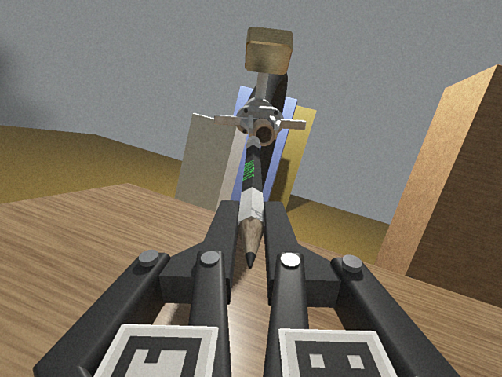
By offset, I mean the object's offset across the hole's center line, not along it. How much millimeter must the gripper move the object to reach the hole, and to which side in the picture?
9.3 mm to the right

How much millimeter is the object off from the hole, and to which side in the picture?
9.3 mm to the left

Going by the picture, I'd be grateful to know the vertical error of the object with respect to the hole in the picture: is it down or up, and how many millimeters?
Down, 4.5 mm

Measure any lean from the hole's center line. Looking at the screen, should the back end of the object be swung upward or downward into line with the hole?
upward

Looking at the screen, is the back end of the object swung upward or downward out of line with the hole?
downward

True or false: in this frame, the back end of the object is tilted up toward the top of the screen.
False
